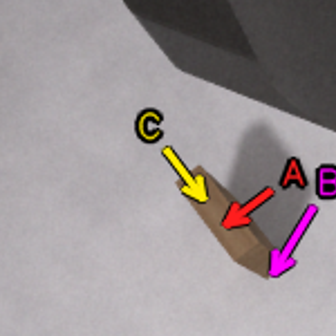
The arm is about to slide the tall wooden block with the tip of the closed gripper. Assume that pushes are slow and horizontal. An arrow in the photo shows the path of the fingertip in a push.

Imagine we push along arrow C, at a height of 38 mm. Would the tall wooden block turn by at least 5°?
No.
